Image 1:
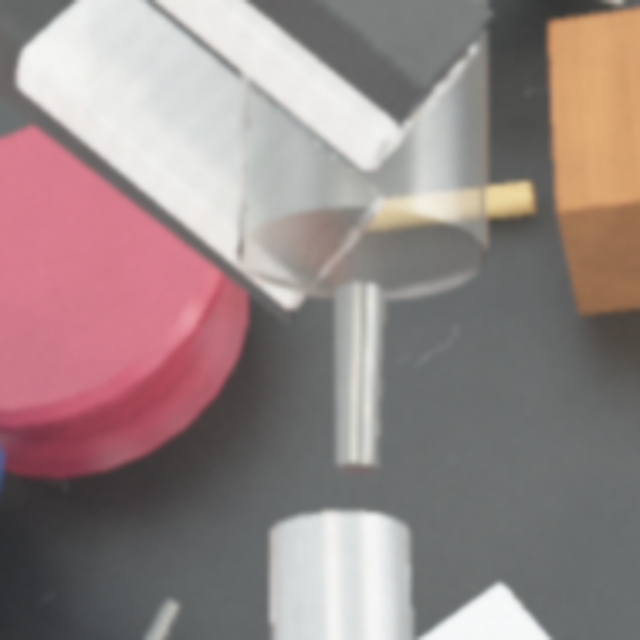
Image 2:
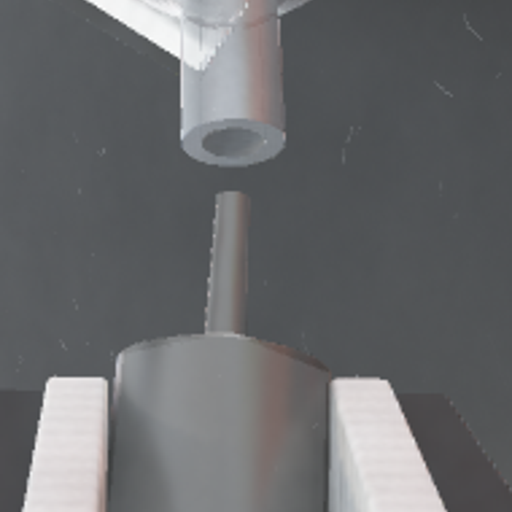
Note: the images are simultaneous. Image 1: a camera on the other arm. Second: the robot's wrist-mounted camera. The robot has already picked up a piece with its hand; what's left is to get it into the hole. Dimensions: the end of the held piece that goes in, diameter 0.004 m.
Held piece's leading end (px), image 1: (356, 468)
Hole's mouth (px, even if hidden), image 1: (338, 533)
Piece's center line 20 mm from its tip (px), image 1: (361, 228)
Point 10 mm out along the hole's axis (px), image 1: (335, 410)
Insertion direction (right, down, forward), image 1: [0.01, 0.93, -0.36]
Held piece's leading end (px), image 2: (233, 197)
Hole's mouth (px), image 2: (233, 143)
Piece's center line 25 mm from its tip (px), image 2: (218, 449)
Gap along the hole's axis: 5.3 mm
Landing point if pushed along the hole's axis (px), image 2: (231, 149)
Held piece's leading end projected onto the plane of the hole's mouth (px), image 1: (358, 534)
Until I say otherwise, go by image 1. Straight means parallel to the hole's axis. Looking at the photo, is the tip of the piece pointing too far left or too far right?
It's pointing too far left.
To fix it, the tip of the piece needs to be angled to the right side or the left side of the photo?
It needs to be angled to the right side.
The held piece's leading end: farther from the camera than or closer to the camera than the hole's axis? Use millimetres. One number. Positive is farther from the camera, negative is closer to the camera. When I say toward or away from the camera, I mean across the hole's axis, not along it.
0.3
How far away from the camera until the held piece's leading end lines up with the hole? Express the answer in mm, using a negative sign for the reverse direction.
-0.3
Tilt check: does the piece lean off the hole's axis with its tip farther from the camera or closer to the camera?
Farther
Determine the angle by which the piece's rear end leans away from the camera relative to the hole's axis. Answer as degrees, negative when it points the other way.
-4
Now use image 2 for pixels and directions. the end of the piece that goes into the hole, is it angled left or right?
right
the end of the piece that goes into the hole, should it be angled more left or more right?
left
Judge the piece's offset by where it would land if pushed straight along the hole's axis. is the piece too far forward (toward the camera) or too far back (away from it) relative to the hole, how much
too far back, 1.5 mm
